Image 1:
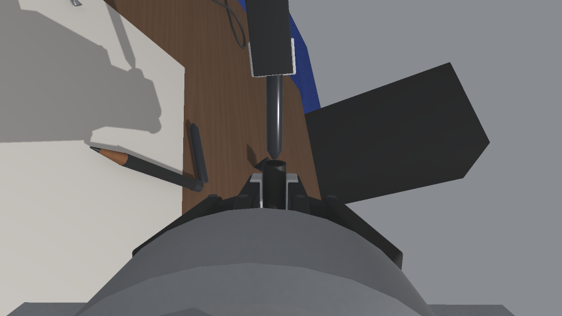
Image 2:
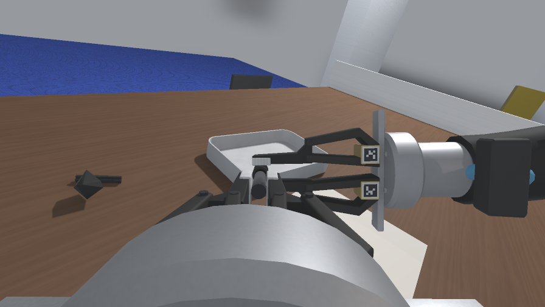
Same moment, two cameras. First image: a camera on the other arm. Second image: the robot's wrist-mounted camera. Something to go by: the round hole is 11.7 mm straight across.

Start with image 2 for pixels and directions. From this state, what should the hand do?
It's lined up and straight, so slide it straight in.
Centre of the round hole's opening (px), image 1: [274, 163]
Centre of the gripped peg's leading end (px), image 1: [274, 158]
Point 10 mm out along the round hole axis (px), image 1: [274, 148]
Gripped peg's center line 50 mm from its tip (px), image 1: [274, 77]
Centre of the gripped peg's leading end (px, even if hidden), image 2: [260, 175]
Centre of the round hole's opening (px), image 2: [260, 175]
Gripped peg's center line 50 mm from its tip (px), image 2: [259, 187]
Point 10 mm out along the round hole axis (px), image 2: [260, 176]
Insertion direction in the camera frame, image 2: [-0.03, -0.08, 1.00]
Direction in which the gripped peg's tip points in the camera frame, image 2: [-0.03, -0.08, 1.00]
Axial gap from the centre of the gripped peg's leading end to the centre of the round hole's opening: 2.9 mm
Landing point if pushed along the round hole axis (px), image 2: [260, 175]
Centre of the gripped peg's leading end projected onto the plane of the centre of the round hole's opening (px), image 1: [274, 163]
